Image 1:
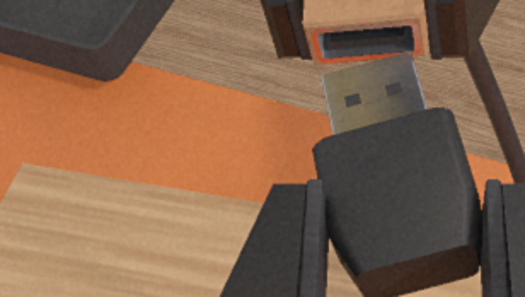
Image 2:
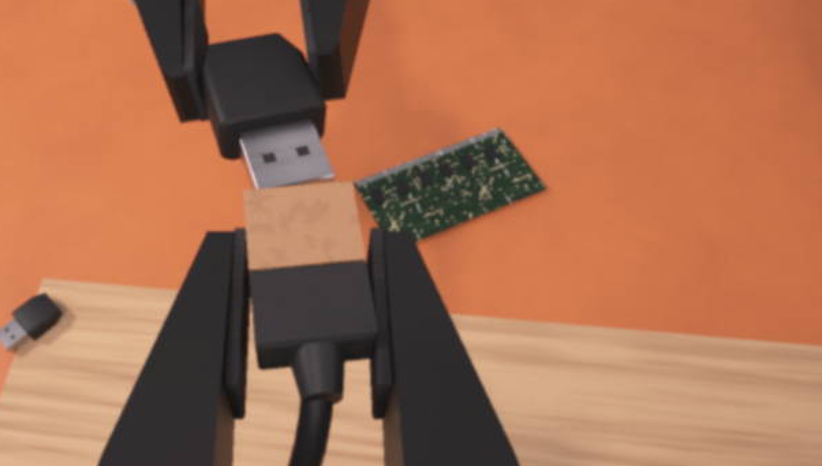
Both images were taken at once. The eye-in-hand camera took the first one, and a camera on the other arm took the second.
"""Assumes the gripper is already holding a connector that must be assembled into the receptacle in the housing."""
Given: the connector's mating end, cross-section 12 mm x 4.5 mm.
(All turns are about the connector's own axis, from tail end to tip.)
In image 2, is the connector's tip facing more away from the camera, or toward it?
Toward
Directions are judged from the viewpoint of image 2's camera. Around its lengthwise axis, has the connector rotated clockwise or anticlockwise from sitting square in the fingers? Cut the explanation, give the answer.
Clockwise
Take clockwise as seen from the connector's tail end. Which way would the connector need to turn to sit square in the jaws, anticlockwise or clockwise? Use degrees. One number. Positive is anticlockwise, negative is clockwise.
-10
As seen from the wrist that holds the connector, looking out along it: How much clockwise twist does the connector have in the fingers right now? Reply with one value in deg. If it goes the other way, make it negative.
-10
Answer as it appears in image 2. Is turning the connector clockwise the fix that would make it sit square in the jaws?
No
